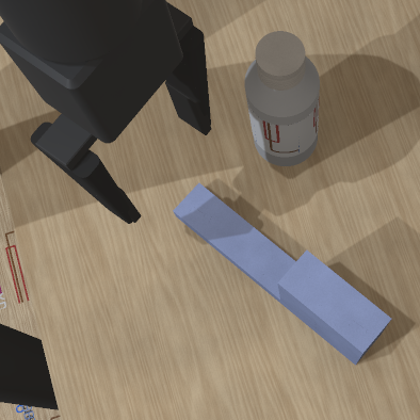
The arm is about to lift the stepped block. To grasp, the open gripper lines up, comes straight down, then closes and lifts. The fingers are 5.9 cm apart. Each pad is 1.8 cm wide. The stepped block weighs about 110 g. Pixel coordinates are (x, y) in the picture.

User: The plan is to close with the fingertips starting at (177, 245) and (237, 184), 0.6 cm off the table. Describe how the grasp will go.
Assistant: It's held firmly, and lifts cleanly.
